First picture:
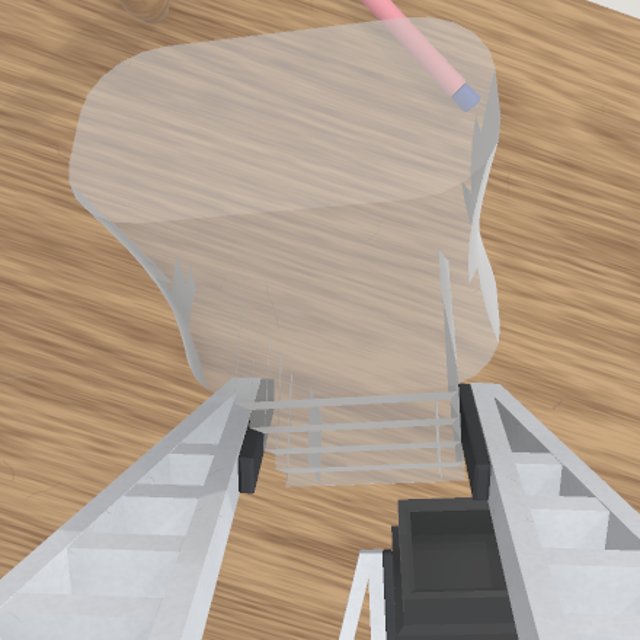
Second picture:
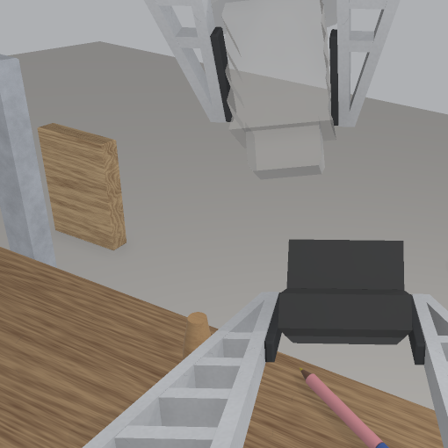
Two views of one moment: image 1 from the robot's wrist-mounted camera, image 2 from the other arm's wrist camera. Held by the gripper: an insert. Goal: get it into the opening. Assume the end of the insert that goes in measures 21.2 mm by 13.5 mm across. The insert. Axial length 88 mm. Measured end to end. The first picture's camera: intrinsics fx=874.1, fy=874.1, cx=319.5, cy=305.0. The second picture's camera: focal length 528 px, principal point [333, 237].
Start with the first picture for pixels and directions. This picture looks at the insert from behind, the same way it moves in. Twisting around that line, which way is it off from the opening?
Clockwise.

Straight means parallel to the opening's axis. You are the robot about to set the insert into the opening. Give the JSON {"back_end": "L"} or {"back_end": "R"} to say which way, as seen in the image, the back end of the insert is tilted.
{"back_end": "L"}

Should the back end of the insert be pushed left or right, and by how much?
Right, 4.3°

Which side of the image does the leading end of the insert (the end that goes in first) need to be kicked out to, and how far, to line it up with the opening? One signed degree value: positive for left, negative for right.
4.3°

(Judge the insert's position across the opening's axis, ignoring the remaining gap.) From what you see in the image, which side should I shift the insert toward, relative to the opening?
The right

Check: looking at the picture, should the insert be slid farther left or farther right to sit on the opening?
Farther right

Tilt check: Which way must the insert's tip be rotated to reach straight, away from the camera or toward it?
The tip must be rotated 11.1° toward the camera.

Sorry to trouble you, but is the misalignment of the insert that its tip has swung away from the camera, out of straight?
Yes

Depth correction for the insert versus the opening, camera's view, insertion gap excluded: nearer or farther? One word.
nearer
